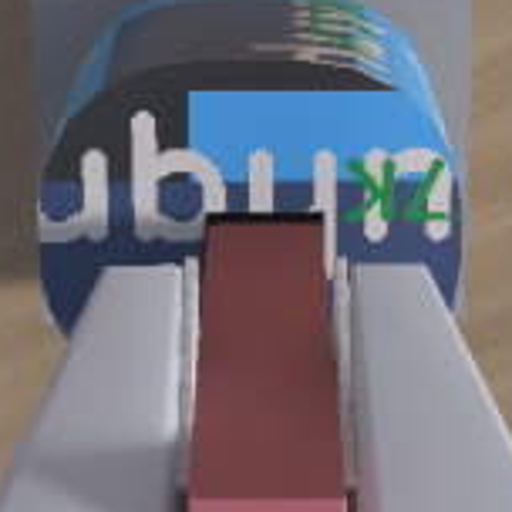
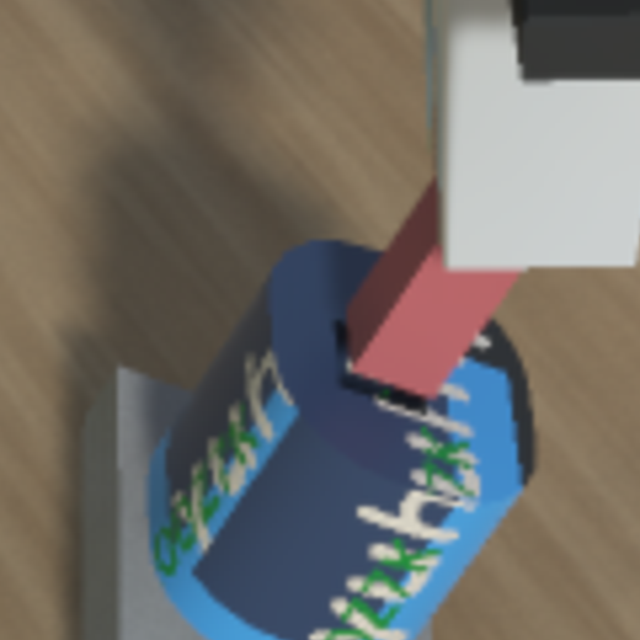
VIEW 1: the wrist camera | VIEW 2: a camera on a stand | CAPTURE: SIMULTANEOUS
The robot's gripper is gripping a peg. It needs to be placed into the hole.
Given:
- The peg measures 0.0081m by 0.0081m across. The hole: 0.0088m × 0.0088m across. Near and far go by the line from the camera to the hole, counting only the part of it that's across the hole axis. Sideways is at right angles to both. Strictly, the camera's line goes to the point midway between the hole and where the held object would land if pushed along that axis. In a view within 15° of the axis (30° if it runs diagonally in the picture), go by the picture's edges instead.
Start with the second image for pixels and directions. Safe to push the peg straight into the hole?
Yes. It's lined up and straight, so guide it straight in.
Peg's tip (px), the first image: [265, 277]
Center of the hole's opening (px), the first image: [264, 269]
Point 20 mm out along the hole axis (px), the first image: [264, 371]
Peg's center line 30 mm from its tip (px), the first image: [266, 446]
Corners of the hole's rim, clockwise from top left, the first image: [203, 211], [325, 211], [324, 325], [204, 326]
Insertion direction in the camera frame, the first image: [-0.03, -0.29, 0.96]
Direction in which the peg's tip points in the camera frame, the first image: [-0.03, -0.29, 0.96]
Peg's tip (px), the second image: [388, 354]
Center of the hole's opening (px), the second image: [379, 367]
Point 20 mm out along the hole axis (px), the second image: [483, 215]
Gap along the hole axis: 1.7 mm
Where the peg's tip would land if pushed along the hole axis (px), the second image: [379, 367]
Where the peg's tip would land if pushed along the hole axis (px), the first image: [265, 269]
